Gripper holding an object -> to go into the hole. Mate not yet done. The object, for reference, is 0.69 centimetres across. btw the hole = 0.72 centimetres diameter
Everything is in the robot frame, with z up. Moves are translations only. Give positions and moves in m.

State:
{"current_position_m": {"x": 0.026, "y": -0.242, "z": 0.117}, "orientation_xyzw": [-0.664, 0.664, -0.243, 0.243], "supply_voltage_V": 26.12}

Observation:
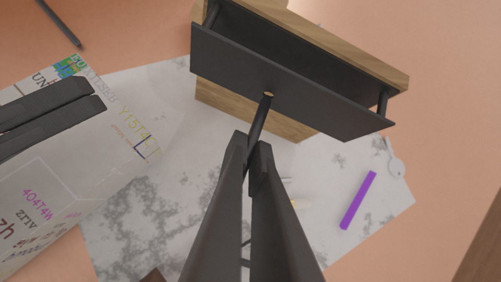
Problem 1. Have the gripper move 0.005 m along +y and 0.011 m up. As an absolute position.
{"x": 0.026, "y": -0.237, "z": 0.128}
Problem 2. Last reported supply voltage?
26.12 V
